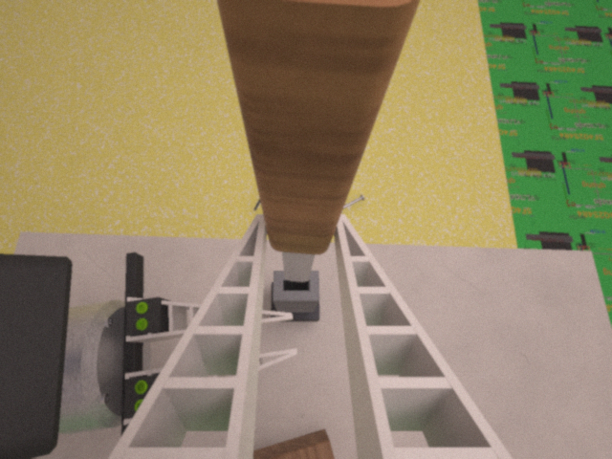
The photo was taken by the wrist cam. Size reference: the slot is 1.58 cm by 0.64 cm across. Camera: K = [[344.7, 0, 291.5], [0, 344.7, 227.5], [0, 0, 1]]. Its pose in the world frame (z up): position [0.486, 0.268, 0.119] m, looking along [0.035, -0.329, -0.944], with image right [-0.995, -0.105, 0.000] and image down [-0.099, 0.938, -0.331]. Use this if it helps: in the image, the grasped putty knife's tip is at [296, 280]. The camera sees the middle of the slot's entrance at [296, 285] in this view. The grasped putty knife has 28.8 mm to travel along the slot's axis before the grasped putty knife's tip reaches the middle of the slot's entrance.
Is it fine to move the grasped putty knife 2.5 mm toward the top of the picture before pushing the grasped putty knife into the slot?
No. Turn the grasped putty knife 5° anticlockwise, as seen from its top. Then make that move, and slide it straight in.
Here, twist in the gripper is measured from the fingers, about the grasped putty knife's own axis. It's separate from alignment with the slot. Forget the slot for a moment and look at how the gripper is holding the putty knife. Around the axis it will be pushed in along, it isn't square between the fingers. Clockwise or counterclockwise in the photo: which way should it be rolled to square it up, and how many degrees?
counterclockwise, 5 degrees
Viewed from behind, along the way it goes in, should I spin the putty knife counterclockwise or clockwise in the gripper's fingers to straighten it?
counterclockwise
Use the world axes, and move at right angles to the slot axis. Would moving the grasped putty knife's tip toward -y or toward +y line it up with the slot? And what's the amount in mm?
2.5 mm -y
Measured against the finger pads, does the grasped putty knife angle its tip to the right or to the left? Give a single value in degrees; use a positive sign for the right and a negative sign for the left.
0
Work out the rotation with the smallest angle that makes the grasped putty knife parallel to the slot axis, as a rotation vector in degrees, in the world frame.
[0, 0, 0]
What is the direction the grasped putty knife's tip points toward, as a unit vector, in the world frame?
[0.00, 0.00, -1.00]
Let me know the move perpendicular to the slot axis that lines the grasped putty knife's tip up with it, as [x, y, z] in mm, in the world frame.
[0.1, -2.5, 0.0]
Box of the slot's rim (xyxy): [283, 279, 309, 290]
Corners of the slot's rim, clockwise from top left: [283, 279], [309, 279], [309, 290], [283, 290]
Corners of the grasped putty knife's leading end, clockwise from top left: [290, 278], [302, 279], [302, 281], [290, 280]
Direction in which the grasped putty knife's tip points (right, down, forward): [0.00, 0.33, 0.95]
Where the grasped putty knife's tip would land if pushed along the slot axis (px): [296, 289]
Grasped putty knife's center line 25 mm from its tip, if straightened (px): [297, 269]
